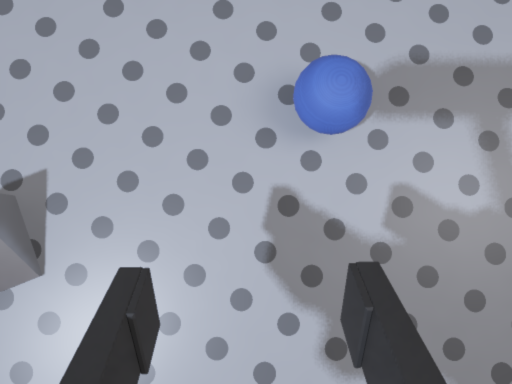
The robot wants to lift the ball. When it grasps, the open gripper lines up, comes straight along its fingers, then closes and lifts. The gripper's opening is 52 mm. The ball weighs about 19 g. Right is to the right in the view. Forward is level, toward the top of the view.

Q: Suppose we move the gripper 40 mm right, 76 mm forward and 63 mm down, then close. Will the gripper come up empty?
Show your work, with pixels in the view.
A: Open fingertips: [280, 105] and [390, 103]
Their height above the table: 31 mm
Way in: clear.
The fingers overlap it by 5 mm from their tips.
They meet a corner or a slope.
That's too steep for friction to hold.
Answer: Yes

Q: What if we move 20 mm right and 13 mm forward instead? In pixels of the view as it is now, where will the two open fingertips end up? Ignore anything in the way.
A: [227, 247] and [411, 243]

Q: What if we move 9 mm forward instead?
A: [156, 262] and [343, 258]

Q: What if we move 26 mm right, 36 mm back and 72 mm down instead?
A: [249, 347] and [361, 344]

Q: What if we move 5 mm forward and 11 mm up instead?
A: [144, 282] and [354, 277]

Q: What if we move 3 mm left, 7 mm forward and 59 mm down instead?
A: [182, 256] and [301, 254]

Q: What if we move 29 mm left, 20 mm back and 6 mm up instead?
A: [32, 383] and [238, 377]

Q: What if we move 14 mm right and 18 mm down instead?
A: [211, 286] and [370, 282]
